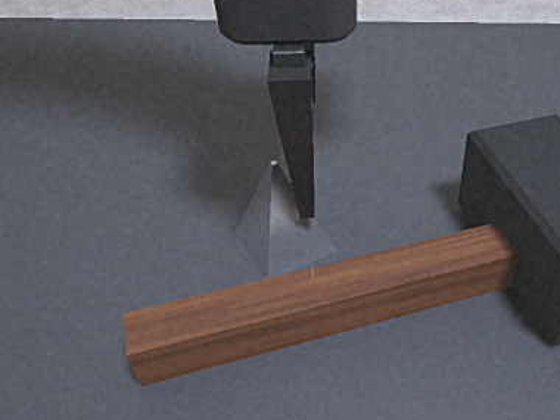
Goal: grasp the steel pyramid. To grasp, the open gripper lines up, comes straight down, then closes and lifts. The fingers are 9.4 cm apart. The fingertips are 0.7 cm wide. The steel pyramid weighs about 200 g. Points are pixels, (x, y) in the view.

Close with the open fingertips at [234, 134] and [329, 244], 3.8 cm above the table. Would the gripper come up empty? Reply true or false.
false
